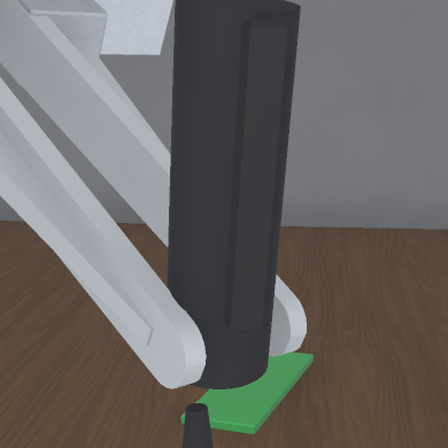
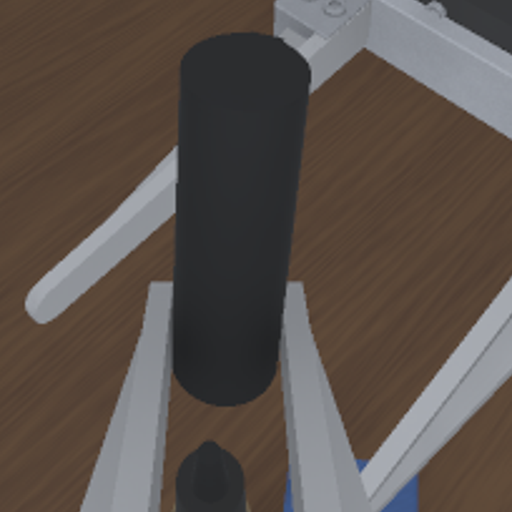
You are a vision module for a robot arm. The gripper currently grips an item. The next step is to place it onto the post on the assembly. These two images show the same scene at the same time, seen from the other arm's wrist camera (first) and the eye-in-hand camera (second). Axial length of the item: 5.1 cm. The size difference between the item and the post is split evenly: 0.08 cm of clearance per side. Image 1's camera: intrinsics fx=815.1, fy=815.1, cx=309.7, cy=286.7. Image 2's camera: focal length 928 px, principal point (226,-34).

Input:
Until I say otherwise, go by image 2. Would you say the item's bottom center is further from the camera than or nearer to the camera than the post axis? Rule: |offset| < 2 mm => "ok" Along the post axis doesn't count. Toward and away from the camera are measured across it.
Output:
Further
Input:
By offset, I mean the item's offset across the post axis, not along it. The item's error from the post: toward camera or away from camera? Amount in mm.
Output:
Away from camera, 8 mm.
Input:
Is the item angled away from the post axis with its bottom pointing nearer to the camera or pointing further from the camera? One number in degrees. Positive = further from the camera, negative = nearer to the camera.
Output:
-10
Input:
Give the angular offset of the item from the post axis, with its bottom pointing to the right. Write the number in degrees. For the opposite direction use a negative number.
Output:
-3
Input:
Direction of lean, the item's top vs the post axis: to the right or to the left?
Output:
Right
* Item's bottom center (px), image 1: (216,362)
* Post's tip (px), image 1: (196,407)
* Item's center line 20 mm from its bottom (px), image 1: (224,236)
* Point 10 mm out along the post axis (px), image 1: (195,348)
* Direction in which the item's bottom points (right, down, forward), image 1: [-0.10, 0.90, 0.43]
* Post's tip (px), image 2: (209,452)
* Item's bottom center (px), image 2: (224,359)
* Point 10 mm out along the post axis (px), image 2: (208,420)
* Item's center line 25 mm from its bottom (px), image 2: (233,232)
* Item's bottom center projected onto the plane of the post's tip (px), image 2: (224,395)
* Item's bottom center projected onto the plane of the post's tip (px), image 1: (217,428)
